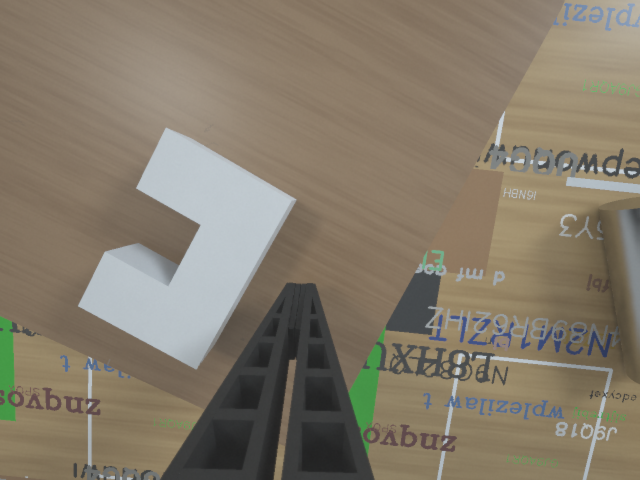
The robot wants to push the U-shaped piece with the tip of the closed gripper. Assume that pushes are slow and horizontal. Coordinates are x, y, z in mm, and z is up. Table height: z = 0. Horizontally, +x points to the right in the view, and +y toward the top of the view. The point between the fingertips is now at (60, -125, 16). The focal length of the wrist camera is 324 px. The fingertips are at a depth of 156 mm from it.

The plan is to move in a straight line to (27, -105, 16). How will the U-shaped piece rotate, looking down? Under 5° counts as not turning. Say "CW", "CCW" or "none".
CCW

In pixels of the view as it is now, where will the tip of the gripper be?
(230, 255)

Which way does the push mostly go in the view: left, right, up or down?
left

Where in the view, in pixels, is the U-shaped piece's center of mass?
(199, 253)

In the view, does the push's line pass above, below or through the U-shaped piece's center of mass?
Above it
